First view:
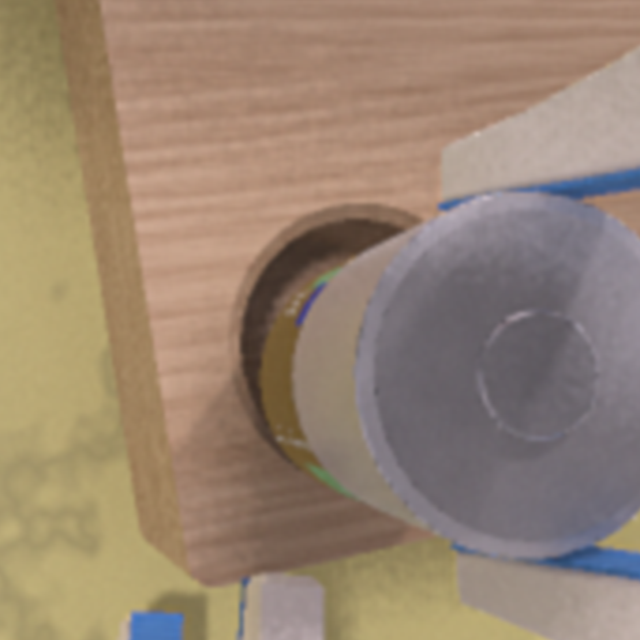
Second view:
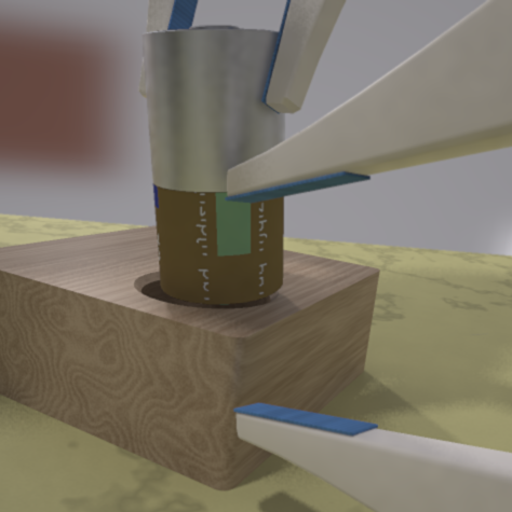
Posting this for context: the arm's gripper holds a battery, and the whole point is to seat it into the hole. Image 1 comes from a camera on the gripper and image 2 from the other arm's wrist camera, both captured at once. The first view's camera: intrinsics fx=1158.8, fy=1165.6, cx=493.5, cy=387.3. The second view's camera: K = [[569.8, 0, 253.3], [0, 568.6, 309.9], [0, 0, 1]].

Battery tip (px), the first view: (379, 379)
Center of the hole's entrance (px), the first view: (369, 344)
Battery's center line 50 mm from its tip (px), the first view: (496, 376)
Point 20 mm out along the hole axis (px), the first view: (424, 343)
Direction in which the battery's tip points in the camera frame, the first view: [-0.32, 0.00, 0.95]
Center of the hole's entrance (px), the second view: (207, 286)
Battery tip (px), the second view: (222, 282)
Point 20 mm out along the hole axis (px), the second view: (211, 214)
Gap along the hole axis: 2.1 mm
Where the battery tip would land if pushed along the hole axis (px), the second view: (221, 290)
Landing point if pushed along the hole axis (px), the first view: (374, 378)
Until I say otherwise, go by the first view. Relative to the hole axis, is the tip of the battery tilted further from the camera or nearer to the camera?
Further
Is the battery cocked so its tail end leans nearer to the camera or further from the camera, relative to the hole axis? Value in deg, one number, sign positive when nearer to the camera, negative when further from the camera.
7
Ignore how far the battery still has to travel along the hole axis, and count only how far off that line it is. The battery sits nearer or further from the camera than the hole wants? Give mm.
Further, 0.8 mm.
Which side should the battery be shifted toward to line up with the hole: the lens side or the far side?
the lens side
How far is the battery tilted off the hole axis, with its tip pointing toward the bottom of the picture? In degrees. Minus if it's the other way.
1
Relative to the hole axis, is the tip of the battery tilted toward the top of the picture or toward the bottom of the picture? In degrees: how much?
Down, 1°
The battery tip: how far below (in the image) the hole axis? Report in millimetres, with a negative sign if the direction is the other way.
4.7
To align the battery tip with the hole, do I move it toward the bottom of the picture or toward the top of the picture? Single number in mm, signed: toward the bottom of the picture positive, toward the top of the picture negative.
-4.7
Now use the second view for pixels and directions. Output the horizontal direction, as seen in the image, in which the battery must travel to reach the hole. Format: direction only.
left
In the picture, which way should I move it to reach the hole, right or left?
left
